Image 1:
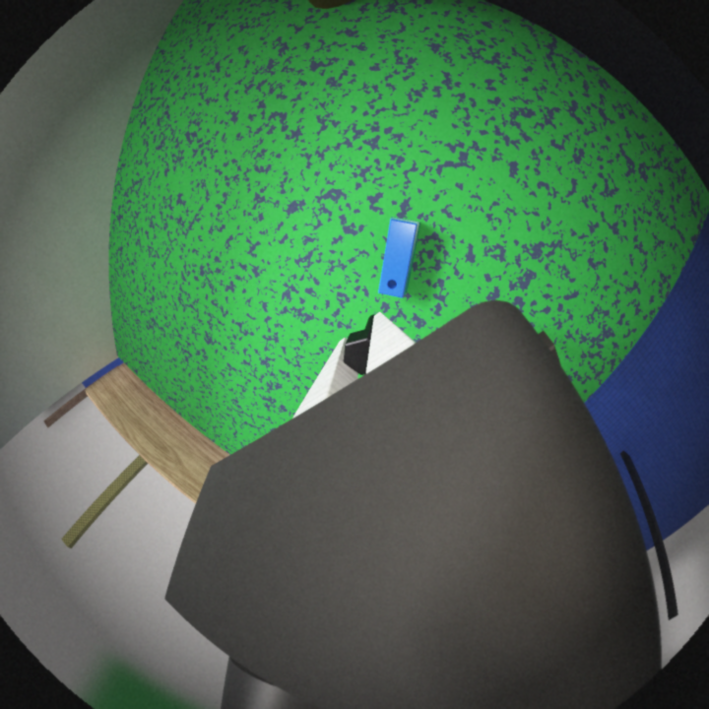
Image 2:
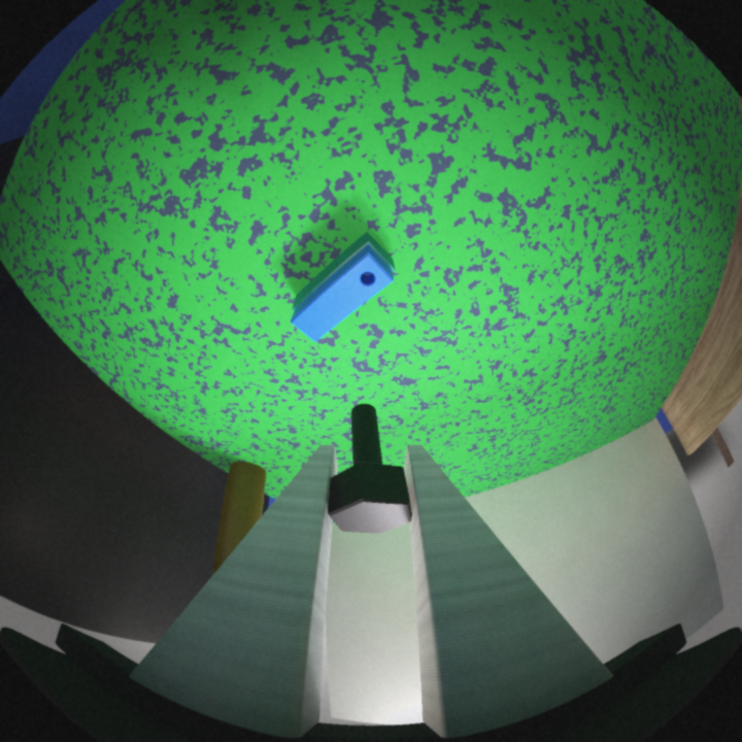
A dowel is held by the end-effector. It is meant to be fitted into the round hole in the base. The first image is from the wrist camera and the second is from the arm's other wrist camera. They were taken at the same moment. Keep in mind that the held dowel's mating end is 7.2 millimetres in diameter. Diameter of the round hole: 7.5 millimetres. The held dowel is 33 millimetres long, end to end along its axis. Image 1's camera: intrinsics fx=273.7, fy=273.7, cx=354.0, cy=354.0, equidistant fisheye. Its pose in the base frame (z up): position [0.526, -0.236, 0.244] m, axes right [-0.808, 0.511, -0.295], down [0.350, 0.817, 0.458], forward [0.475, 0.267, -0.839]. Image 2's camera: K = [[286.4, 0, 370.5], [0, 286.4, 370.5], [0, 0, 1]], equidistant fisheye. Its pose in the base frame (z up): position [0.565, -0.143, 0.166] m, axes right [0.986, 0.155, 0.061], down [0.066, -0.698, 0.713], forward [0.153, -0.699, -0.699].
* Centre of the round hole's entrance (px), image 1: (392, 284)
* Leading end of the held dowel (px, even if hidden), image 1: (375, 319)
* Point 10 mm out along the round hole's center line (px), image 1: (390, 287)
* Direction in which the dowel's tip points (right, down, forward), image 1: [0.21, -0.57, 0.79]
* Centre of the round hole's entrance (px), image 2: (367, 278)
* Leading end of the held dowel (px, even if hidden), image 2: (363, 410)
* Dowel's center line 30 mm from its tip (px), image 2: (371, 506)
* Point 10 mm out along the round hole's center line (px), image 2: (367, 287)
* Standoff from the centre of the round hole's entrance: 84.6 mm
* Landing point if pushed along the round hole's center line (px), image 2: (365, 283)
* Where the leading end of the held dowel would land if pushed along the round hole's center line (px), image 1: (391, 281)

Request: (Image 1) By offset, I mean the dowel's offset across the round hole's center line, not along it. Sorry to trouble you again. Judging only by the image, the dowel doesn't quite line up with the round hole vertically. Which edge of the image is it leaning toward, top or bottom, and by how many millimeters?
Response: Top, 2.7 mm

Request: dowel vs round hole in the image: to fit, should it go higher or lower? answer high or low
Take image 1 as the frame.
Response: low

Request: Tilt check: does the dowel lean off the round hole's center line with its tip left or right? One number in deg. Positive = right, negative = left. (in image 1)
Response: -1

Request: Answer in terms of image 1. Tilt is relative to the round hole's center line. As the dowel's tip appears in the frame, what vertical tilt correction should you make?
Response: Tip tilted down

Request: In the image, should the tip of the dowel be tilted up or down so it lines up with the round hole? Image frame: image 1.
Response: down

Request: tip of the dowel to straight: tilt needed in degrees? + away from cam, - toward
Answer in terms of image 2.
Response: -5°

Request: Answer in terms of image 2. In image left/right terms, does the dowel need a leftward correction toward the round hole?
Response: No
